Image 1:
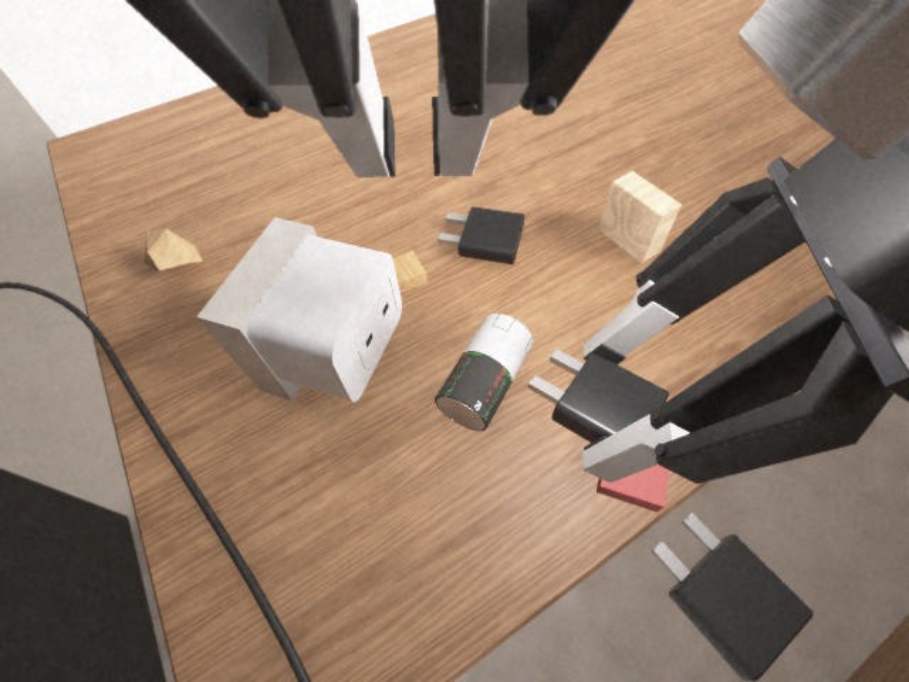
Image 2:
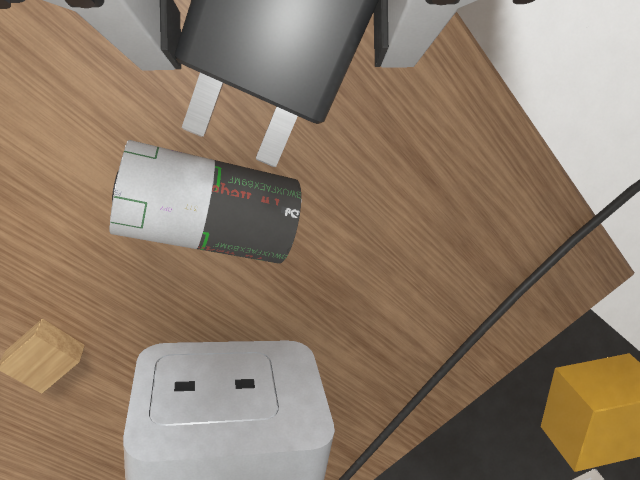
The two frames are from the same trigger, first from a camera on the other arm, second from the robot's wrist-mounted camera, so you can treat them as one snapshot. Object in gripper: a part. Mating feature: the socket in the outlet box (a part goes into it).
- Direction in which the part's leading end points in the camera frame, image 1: [-0.81, -0.46, 0.35]
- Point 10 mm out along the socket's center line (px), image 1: [394, 328]
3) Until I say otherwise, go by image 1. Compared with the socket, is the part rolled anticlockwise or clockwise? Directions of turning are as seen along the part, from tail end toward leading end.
Clockwise
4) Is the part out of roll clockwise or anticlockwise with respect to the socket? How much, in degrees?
Clockwise, 10°
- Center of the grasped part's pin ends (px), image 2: [230, 147]
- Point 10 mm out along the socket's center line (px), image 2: [216, 364]
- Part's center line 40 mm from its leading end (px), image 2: [283, 7]
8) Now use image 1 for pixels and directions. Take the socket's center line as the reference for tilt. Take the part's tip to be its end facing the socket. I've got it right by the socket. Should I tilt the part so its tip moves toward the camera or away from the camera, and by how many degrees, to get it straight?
Tip toward the camera, 9°
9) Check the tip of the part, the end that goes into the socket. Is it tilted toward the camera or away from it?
Away from it
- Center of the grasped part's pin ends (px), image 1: [541, 367]
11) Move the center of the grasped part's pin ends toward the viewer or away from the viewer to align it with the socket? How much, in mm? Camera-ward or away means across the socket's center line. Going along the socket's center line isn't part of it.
Away, 1 mm
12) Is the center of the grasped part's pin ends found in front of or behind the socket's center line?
In front
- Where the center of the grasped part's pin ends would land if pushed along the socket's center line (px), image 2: [215, 386]
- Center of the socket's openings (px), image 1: [377, 324]
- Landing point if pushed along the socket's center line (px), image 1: [377, 323]
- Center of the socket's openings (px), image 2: [215, 385]
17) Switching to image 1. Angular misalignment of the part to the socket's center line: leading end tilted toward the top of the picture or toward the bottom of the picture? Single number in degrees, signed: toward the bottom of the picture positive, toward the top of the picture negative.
-14
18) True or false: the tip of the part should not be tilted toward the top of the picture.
True
